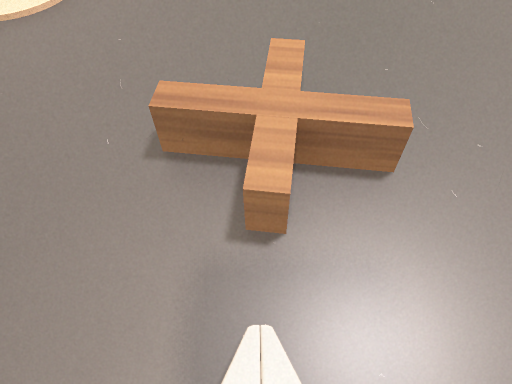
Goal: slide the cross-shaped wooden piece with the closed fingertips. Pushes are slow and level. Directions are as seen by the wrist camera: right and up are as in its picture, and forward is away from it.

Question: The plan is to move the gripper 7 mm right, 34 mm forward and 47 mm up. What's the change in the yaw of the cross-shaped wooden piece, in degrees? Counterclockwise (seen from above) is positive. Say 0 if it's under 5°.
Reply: 0
